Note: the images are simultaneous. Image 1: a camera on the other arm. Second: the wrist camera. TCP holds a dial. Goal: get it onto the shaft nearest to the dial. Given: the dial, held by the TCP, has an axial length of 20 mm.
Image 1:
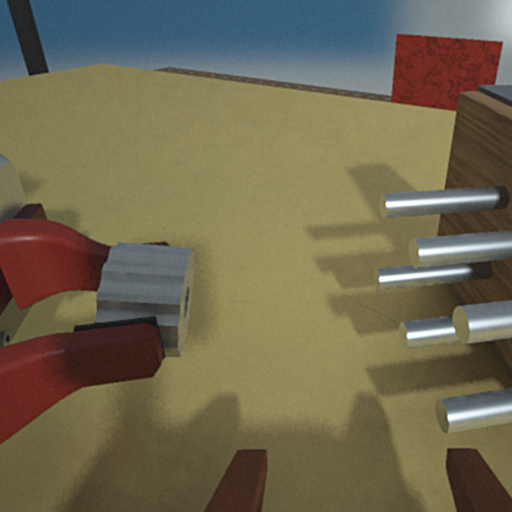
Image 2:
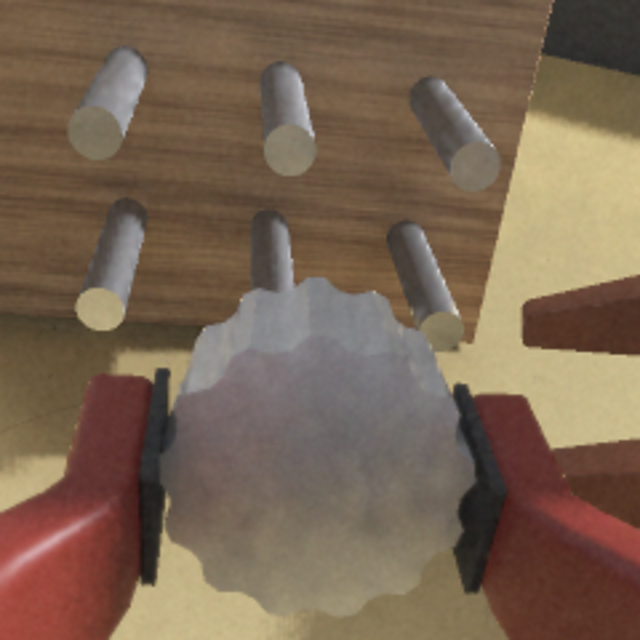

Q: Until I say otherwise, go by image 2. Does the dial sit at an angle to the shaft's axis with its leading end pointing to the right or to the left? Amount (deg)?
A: 2 degrees right
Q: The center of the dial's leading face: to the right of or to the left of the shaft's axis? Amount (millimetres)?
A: 1.4 mm left
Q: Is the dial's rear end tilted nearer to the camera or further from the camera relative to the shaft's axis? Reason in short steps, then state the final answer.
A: If it were straight, the dial would be seen about 33° from end-on
It's seen about 23° from end-on
Its rear end leans 33 - 23 = 10° nearer to the camera, so its leading end points further from the camera
=> Nearer
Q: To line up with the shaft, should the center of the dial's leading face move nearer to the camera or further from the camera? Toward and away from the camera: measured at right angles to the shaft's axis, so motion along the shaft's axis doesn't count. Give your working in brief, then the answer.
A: Image 2: leading end at (312, 407), shaft at (290, 150)
Image 1: leading end at (186, 301), shaft at (414, 253)
Let g be the gap along the axis, d the offset away from image 2's camera, and s the offset to the right in image 2
s ≈ -1.4 mm
In image 2 it looks 28.2 mm out along the axis: 0.29 g + 0.96 d + 0.01 s = 28.2
In image 1 it looks 64.7 mm out along the axis: 0.94 g + 0.13 d - 0.32 s = 64.7
Solving: g = 67.1 mm, d = 9.1 mm
=> Nearer
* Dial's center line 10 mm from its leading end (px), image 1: (149, 299)
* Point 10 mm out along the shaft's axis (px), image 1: (382, 256)
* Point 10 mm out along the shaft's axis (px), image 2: (292, 169)
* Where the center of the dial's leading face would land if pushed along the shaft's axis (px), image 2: (288, 201)
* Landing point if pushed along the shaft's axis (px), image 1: (411, 278)
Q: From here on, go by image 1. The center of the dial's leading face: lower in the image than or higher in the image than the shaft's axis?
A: Lower
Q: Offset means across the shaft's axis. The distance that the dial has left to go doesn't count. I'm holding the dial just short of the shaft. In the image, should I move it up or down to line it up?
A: up
